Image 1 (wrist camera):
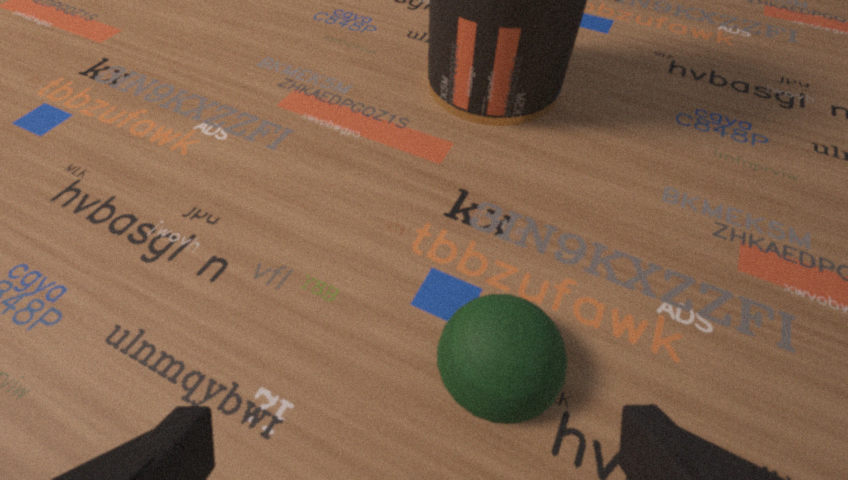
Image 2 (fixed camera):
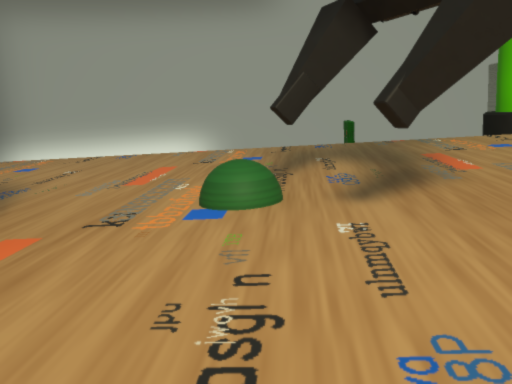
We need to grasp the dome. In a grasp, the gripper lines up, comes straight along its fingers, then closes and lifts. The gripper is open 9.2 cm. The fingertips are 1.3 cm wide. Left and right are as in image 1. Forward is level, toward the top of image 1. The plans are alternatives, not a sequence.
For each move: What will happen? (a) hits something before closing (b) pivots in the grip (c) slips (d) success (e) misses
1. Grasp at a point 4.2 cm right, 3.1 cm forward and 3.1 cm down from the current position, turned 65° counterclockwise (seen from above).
c
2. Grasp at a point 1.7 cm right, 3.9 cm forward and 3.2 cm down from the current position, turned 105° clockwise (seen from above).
c
